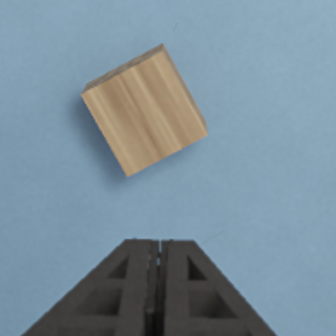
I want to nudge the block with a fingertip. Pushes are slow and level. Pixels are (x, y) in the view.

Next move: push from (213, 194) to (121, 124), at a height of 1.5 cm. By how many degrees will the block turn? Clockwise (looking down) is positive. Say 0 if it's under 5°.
32
